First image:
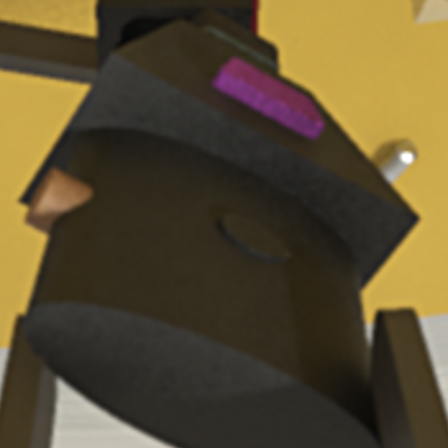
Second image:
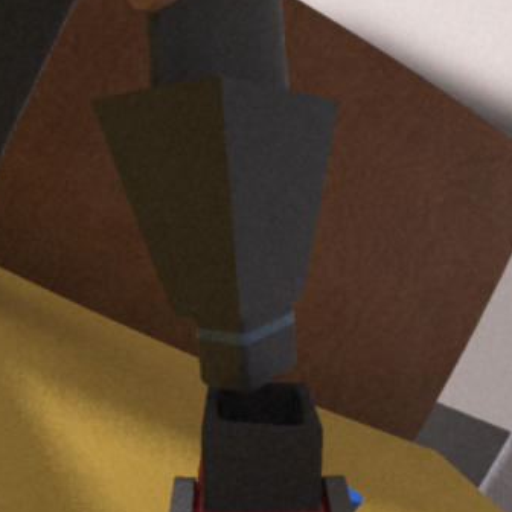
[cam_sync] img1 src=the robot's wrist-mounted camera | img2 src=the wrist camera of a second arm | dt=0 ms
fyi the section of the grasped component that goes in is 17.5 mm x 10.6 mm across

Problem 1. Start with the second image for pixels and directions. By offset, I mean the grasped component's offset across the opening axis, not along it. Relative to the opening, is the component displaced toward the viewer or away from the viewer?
Away from the viewer
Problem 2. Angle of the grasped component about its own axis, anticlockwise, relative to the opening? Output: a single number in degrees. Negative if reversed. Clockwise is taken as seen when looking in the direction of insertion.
-31
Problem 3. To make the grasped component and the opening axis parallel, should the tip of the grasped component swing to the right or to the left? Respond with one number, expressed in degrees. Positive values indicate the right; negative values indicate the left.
-4
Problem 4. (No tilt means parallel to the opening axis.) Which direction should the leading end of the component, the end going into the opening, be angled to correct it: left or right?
left
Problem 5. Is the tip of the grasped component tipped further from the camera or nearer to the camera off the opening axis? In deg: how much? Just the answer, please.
Further, 1°
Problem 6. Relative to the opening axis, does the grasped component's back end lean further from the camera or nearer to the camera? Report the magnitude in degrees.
Nearer, 1°
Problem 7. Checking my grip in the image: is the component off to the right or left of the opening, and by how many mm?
Left, 2.0 mm
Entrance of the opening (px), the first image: (174, 56)
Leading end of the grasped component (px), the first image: (225, 53)
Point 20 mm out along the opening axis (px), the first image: (167, 125)
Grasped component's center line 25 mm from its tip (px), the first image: (222, 132)
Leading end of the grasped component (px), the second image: (246, 375)
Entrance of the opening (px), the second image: (259, 403)
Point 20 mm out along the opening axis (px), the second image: (260, 273)
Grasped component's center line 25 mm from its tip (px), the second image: (236, 222)
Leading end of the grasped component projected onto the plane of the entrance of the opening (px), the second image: (246, 389)
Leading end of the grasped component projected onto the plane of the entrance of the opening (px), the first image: (225, 46)
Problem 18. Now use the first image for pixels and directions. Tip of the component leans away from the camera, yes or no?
Yes
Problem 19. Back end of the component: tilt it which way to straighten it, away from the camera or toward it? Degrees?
Away from the camera, 4°
